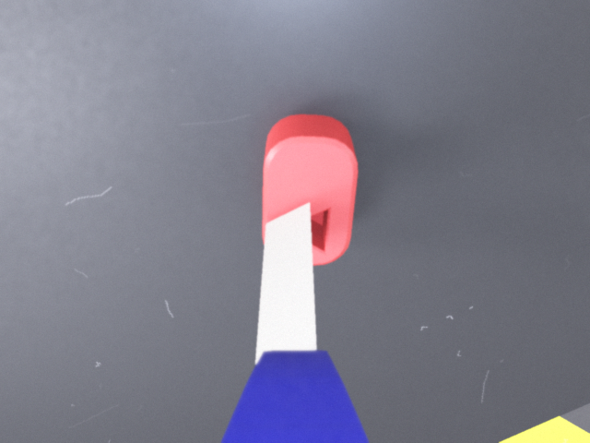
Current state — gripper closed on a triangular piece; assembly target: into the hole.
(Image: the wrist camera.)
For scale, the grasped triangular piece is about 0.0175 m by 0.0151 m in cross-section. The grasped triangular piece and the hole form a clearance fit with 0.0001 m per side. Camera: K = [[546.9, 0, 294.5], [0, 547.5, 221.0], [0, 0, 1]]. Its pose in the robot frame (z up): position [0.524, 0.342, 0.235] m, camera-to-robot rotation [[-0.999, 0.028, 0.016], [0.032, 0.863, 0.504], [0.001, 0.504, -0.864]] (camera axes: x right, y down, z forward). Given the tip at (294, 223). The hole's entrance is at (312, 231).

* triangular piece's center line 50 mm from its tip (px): (295, 324)
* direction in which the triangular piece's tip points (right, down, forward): [0.00, -0.55, 0.83]
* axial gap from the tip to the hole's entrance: 1.6 mm
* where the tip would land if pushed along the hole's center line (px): (294, 221)
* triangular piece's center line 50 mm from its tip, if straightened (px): (294, 316)
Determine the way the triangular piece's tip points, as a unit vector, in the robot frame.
[0.00, -0.06, -1.00]
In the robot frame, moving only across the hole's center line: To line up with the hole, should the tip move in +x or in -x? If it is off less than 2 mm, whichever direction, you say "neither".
-x
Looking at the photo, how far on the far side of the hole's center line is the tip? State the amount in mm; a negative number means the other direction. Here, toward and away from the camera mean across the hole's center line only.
-4.4
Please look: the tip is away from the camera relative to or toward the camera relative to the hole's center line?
toward
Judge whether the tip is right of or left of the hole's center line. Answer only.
left
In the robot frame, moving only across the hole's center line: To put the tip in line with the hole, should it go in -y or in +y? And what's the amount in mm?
+y, 4.4 mm
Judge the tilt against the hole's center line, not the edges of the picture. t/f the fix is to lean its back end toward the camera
true
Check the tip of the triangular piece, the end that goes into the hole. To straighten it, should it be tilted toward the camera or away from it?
Away from it
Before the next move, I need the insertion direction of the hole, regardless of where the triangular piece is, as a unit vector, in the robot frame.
[0.00, 0.00, -1.00]
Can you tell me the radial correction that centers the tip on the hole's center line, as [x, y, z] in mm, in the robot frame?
[-6.1, 4.4, 0.0]
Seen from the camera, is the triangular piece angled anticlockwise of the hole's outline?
Yes
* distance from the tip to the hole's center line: 7.5 mm
